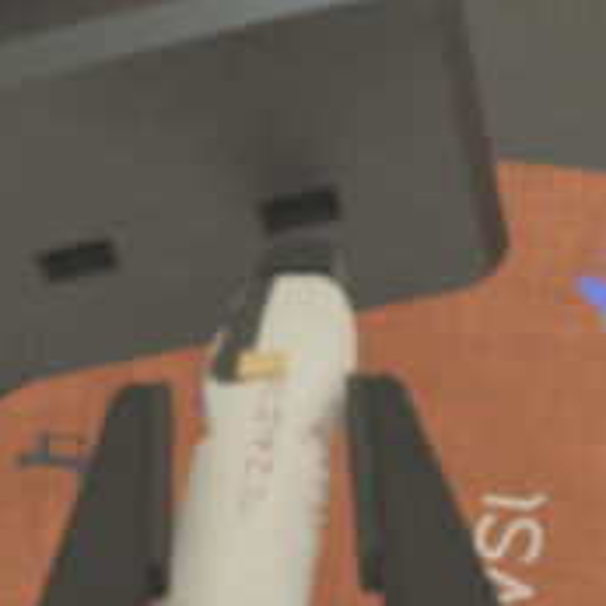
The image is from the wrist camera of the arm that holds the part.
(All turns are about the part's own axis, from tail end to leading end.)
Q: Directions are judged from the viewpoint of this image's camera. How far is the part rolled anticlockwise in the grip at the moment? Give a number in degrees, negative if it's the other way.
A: +11.6
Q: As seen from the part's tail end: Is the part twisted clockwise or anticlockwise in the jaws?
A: anticlockwise
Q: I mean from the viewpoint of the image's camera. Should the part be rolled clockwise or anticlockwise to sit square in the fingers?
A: clockwise
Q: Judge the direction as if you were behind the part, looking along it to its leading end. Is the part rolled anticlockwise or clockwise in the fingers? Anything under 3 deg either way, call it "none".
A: anticlockwise
